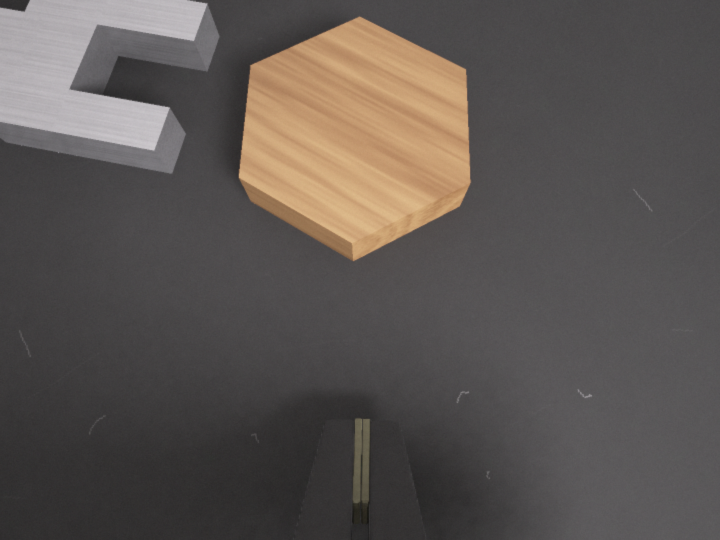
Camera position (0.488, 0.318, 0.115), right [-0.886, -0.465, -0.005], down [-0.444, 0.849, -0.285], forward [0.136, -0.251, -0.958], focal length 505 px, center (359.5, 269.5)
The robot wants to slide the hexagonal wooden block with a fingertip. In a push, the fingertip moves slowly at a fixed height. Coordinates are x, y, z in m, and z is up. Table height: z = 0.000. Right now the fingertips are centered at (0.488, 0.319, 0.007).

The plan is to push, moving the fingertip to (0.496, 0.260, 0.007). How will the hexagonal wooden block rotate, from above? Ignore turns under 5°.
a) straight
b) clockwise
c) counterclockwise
c
